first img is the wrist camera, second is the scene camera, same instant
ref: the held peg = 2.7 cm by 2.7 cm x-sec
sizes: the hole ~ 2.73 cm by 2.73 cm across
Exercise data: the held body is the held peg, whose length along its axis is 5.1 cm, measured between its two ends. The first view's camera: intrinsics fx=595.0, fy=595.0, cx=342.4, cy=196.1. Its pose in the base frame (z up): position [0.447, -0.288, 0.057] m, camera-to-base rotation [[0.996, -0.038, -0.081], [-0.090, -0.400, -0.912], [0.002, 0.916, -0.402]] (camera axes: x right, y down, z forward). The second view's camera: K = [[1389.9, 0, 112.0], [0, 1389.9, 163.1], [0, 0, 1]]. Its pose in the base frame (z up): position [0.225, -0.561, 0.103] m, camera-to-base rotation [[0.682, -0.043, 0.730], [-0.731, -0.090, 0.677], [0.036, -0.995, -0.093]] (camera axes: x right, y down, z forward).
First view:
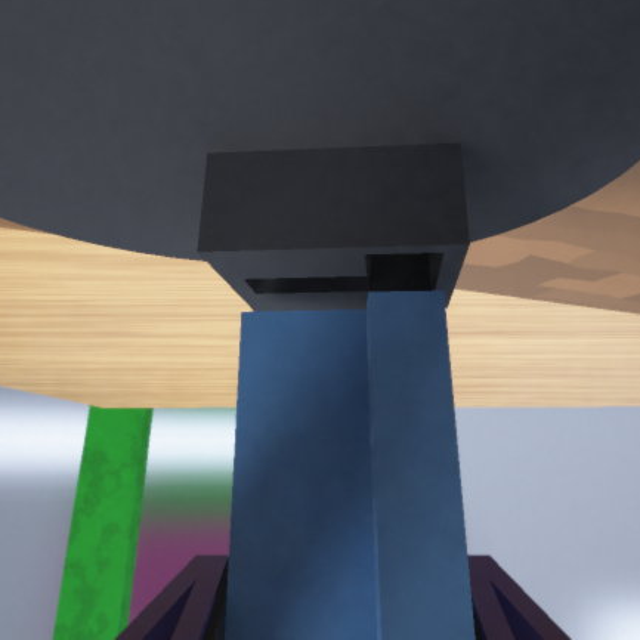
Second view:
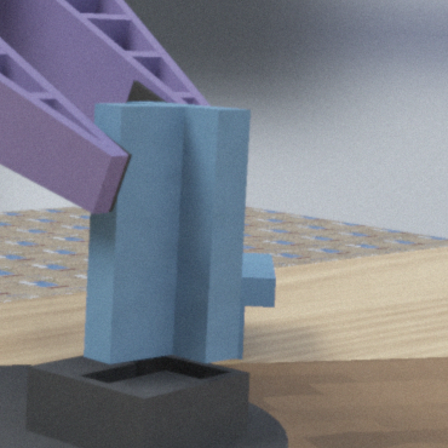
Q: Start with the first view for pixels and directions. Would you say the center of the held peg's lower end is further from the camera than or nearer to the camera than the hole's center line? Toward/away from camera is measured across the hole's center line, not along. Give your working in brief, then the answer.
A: The first view: tip at (337, 316), hole at (342, 284)
The second view: tip at (145, 352), hole at (139, 369)
Let g be the gap along the axis, d the offset away from the first view's camera, and s the offset to the right in the first view
s ≈ -0.7 mm
In the first view it looks 4.6 mm out along the axis: 0.96 g + 0.26 d = 4.6
In the second view it looks 1.1 mm across the axis (right is positive): 0.68 d + 0.73 s = 1.1
Solving: g = 4.2 mm, d = 2.4 mm
=> Further
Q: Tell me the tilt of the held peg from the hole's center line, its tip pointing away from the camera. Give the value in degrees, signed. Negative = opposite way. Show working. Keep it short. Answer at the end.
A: Tip at (337, 316)
30 mm back along its center line: (341, 553)
If it were straight, that would be at (337, 553)
The difference has a component of 0.1 px nearer to the camera
At about 1.17 px/mm, that's 0.1 / 1.17 = 0.1 mm
Its back end leans asin(0.1 / 30) = 0° that way
=> 0
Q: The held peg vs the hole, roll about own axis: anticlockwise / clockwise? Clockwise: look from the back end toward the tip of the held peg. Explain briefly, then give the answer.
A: Across its tip, its midline runs from (245, 317) to (429, 314)
Matched to the hole, that would run from (246, 319) to (430, 312)
So it's rolled about 5° clockwise
=> Clockwise
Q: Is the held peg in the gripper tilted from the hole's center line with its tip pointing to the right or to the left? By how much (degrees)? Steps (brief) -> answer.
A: Tip at (337, 316)
30 mm back along its center line: (341, 553)
If it were straight, that would be at (337, 553)
The difference has a component of 3.8 px to the right
At about 7.93 px/mm, that's 3.8 / 7.93 = 0.5 mm
Its back end leans asin(0.5 / 30) = 1° that way, so its tip points to the left
=> 1° left
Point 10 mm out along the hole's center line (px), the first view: (342, 354)
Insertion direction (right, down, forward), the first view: [0.00, -0.92, 0.40]
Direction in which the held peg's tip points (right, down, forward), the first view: [-0.02, -0.91, 0.40]
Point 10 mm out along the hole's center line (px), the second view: (140, 322)
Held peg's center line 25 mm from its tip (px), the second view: (151, 233)
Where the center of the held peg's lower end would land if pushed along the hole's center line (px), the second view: (144, 372)
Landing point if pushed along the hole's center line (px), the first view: (337, 288)
